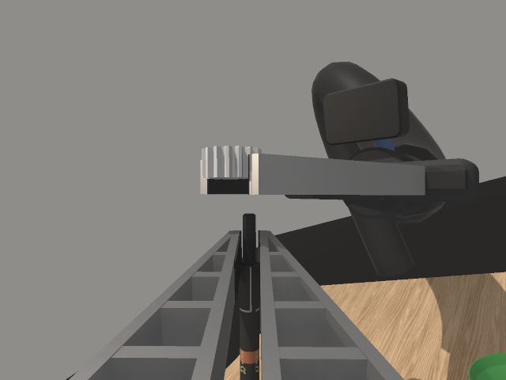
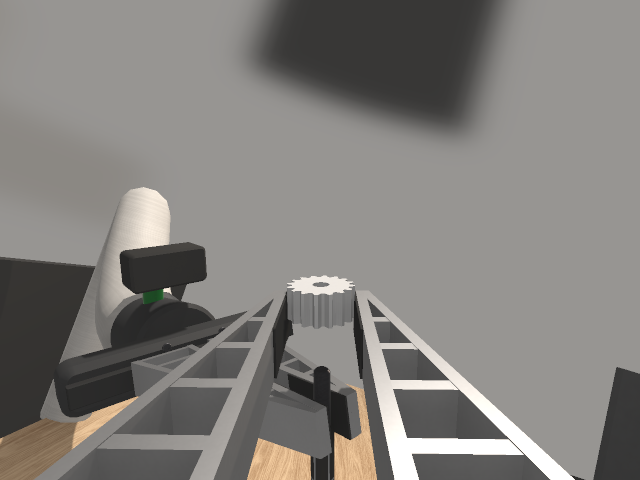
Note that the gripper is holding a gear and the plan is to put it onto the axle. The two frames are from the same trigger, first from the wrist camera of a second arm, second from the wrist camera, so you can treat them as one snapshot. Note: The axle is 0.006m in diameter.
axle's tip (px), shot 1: [249, 213]
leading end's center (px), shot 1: [232, 178]
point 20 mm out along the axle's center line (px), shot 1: [249, 169]
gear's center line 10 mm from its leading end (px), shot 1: [231, 154]
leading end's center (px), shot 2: [321, 315]
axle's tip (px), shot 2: [321, 369]
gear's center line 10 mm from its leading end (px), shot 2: [320, 289]
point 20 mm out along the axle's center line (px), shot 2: [321, 315]
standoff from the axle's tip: 16 mm
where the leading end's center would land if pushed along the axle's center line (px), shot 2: [321, 354]
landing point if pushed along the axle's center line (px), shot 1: [232, 215]
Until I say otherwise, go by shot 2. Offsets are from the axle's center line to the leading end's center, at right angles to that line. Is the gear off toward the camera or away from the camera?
away from the camera
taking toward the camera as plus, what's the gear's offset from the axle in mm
-11 mm
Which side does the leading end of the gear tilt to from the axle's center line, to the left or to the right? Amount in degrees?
0 deg
